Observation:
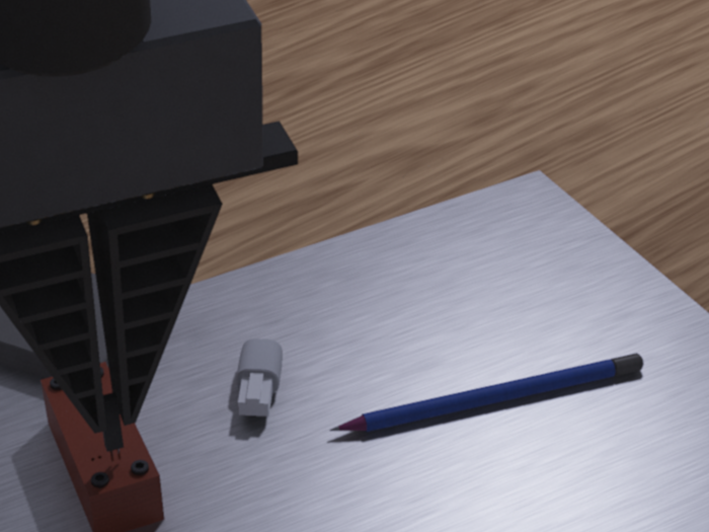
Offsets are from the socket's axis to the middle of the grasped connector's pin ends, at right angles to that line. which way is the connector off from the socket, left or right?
right
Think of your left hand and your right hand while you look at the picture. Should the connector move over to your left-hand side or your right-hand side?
It should move over to the left-hand side.
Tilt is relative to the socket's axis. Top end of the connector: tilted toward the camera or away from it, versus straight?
Away
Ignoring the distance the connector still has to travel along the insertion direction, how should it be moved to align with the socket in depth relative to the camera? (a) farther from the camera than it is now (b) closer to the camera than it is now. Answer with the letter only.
a
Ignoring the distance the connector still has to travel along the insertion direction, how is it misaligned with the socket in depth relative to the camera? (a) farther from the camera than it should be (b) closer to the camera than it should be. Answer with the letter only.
b
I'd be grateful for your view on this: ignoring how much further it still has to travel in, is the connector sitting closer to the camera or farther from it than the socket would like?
closer
